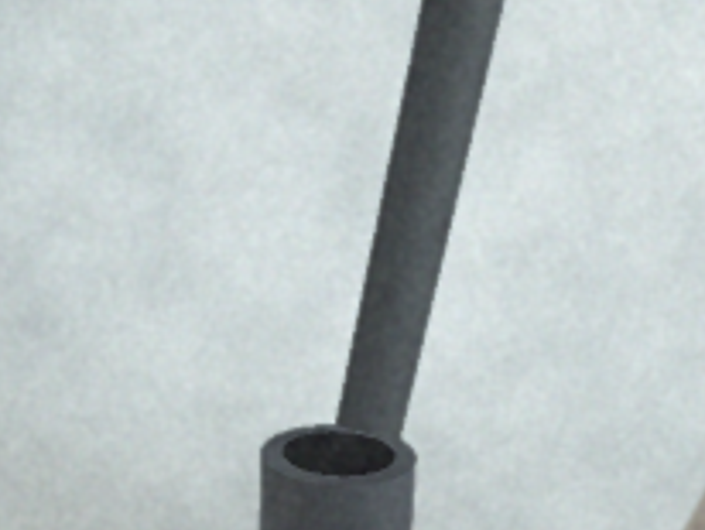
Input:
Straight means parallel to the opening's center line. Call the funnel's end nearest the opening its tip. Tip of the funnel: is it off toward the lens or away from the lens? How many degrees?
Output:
Toward the lens, 16°
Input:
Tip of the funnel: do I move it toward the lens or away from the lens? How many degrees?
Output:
Away from the lens, 16°
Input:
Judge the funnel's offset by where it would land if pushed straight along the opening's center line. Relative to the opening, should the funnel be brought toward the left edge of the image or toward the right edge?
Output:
It should be brought toward the left edge.
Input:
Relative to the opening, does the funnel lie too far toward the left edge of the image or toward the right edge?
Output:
It lies too far toward the right edge.
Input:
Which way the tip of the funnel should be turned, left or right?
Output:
It should be turned to the right.
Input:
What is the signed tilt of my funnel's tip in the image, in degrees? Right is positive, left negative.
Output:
-10°
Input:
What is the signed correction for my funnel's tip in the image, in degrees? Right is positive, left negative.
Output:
10°
